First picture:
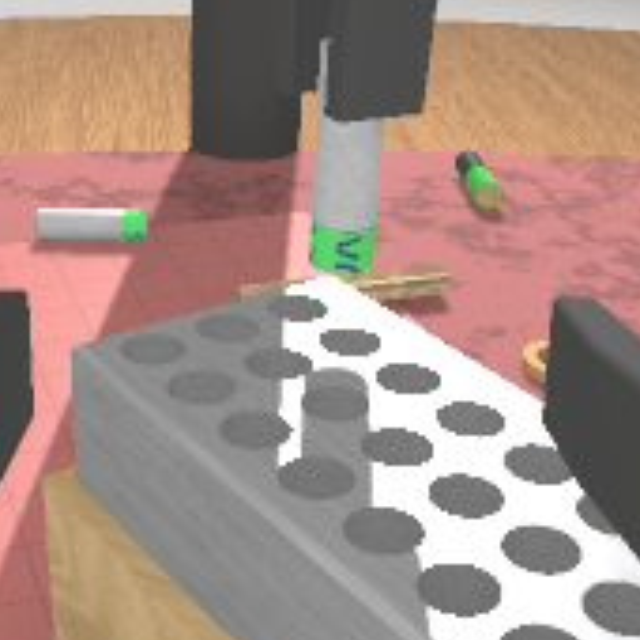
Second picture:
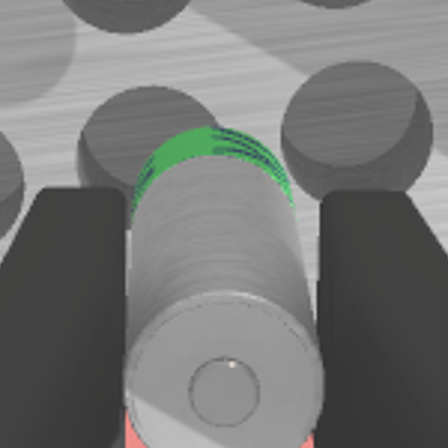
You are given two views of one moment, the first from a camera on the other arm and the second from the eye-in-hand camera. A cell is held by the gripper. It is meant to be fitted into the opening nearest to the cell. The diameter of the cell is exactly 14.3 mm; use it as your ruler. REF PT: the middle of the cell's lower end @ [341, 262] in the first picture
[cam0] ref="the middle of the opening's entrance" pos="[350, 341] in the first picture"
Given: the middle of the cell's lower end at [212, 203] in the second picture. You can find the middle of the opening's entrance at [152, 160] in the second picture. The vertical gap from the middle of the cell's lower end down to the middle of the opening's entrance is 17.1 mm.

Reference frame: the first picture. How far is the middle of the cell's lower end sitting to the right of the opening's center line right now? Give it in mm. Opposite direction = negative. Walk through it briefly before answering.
Leading end at [341, 262], opening at [350, 341]
Gap along the axis ≈ 17.1 mm
Pushed straight in, it lands at [336, 331]
Its miss has a component of 14.8 px to the left
Scale that way ≈ 4.41 px/mm
Offset = 14.8 / 4.41 = 3.4 mm
Answer: -3.4
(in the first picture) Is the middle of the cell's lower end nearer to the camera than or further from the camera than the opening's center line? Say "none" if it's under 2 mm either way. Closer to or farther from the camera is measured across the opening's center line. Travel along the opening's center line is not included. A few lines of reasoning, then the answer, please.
The first picture: leading end at [341, 262], opening at [350, 341]
The second picture: leading end at [212, 203], opening at [152, 160]
Let g be the gap along the axis, d the offset away from the first picture's camera, and s the offset to the right in the first picture
s ≈ -3.4 mm
In the first picture it looks 17.2 mm out along the axis: 0.89 g + 0.46 d = 17.2
In the second picture it looks 5.6 mm across the axis (right is positive): 0.85 d - 0.52 s = 5.6
Solving: g = 17.0 mm, d = 4.5 mm
Answer: further
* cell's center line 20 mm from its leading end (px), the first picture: [346, 177]
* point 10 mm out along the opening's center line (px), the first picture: [353, 301]
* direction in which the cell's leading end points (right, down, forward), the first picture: [-0.03, 0.87, 0.50]
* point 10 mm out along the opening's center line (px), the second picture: [151, 187]
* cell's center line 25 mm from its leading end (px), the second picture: [217, 285]
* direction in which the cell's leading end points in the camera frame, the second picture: [0.00, -0.33, 0.94]
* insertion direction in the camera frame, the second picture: [0.00, -0.33, 0.94]
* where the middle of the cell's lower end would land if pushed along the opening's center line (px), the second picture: [209, 157]
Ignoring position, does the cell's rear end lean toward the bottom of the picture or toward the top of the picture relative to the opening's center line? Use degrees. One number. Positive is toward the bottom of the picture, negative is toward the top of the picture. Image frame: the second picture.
0
